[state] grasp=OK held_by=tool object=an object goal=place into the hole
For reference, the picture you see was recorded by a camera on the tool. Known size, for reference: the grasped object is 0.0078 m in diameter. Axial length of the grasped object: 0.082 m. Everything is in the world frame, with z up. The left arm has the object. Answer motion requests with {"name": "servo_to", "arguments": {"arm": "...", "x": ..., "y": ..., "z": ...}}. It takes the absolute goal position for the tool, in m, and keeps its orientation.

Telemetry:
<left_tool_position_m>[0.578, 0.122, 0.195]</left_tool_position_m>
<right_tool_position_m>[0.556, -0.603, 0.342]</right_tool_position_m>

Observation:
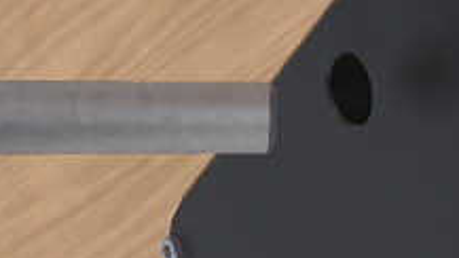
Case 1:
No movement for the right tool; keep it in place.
{"name": "servo_to", "arguments": {"arm": "right", "x": 0.556, "y": -0.603, "z": 0.342}}
